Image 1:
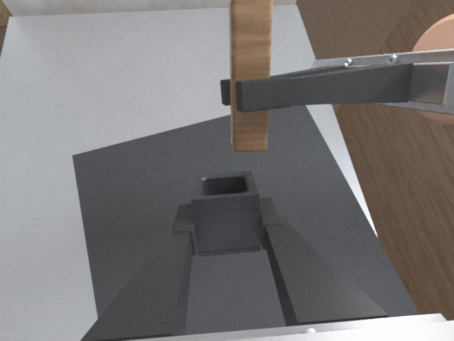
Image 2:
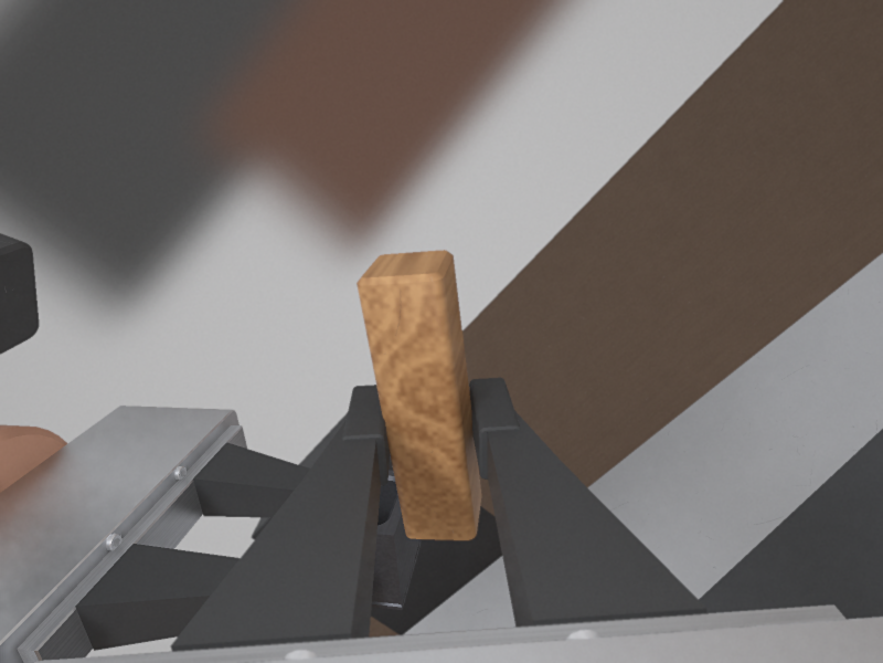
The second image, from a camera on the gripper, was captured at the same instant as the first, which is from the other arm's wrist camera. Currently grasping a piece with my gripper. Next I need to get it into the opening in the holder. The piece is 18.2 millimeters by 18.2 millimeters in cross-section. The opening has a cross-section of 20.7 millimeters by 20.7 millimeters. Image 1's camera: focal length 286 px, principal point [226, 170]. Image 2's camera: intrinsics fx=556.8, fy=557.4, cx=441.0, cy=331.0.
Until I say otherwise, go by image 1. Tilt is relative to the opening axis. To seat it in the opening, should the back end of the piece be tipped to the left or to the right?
left
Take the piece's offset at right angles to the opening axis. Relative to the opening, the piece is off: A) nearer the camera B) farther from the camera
B
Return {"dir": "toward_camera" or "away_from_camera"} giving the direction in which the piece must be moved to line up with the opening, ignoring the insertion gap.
{"dir": "toward_camera"}
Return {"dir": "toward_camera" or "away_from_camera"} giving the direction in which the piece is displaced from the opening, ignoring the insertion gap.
{"dir": "away_from_camera"}
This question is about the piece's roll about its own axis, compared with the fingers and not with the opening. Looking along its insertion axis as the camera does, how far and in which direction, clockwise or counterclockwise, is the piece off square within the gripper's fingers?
It's 12° clockwise off square in the fingers.
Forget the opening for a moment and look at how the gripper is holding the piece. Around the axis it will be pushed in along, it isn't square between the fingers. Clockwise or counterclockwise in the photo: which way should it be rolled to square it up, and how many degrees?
counterclockwise, 12 degrees
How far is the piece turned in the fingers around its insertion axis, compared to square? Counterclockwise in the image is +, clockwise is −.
-12°
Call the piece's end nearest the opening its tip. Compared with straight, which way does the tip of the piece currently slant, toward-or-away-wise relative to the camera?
Away from the camera
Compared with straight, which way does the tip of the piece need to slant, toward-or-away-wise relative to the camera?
Toward the camera
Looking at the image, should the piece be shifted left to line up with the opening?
Yes
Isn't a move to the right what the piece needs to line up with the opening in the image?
No
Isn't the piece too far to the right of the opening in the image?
Yes
